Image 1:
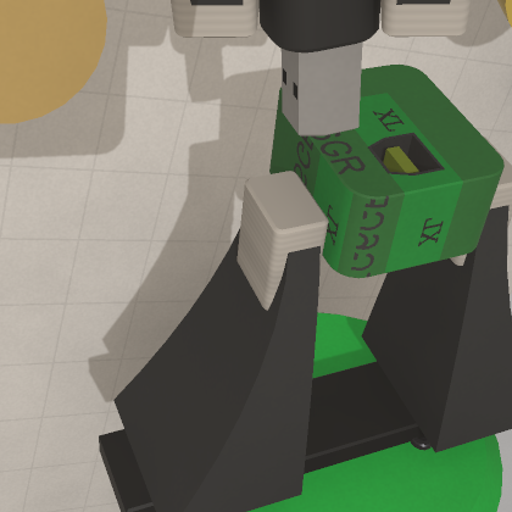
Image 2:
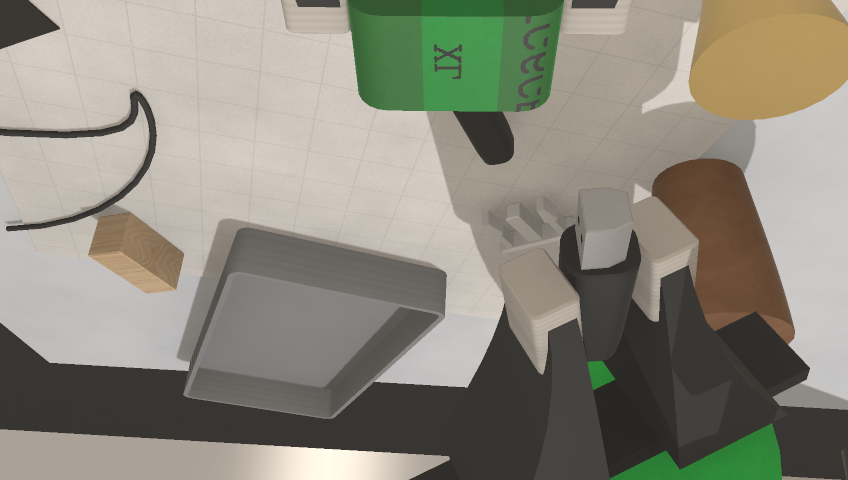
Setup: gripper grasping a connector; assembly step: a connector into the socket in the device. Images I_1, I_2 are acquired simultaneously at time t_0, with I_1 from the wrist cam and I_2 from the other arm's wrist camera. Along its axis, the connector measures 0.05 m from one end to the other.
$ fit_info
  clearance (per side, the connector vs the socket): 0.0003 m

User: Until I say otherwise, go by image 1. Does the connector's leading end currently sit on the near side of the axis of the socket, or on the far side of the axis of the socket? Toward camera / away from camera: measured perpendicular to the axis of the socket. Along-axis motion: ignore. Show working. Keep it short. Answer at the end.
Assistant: Image 1: tip at (318, 119), socket at (403, 155)
Image 2: tip at (606, 208), socket at (465, 72)
Let g be the gap along the axis, d the offset away from image 1's camera, and s the offset to the right in image 1
s ≈ -12.3 mm
In image 1 it looks 2.0 mm out along the axis: 0.82 g + 0.57 d + 0.03 s = 2.0
In image 2 it looks 19.8 mm out along the axis: 0.75 g - 0.54 d + 0.38 s = 19.8
Solving: g = 17.5 mm, d = -21.0 mm
Final answer: near side
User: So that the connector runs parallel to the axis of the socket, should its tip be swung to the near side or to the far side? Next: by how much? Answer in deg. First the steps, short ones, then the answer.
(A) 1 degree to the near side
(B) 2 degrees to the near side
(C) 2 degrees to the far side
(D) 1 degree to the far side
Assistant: Tip at (318, 119)
10 mm back along its center line: (319, 44)
If it were straight, that would be at (329, 47)
The difference has a component of 1.3 px to the far side
At about 4.46 px/mm, that's 1.3 / 4.46 = 0.3 mm
Its rear end leans asin(0.3 / 10) = 2° that way, so its tip points to the near side
Final answer: C
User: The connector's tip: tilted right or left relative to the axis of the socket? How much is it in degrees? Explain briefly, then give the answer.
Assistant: Tip at (318, 119)
10 mm back along its center line: (319, 44)
If it were straight, that would be at (329, 47)
The difference has a component of 11.2 px left
At about 8.62 px/mm, that's 11.2 / 8.62 = 1.3 mm
Its rear end leans asin(1.3 / 10) = 7° that way, so its tip points right
Final answer: right, 7 degrees
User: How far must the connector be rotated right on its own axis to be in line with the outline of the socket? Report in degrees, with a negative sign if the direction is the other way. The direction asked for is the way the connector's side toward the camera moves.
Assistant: 3
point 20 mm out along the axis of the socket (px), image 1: (432, 36)
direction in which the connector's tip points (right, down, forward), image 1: [0.03, 0.74, 0.67]
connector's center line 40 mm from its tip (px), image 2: (588, 319)
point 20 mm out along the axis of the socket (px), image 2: (462, 165)
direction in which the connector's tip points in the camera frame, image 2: [-0.12, -0.51, -0.85]
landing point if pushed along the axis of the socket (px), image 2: (628, 126)
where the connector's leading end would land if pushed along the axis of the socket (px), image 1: (300, 226)
